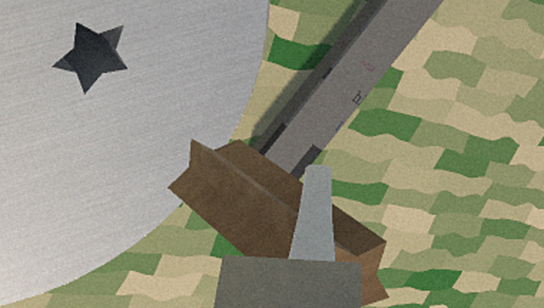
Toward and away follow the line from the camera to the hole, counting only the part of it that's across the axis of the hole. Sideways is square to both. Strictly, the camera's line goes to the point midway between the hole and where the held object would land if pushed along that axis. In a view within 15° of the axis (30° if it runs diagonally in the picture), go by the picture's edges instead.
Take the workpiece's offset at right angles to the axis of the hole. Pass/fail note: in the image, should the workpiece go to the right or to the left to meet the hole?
To the left
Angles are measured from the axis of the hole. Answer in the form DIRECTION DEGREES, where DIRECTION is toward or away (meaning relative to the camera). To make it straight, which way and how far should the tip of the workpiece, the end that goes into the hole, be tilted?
toward 10
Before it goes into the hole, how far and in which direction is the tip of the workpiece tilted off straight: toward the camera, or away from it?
10° away from the camera
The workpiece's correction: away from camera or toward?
Toward the camera.
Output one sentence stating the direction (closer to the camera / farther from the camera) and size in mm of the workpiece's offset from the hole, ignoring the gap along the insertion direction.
The workpiece is 5.8 mm farther from the camera.
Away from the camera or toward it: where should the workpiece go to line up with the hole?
Toward it
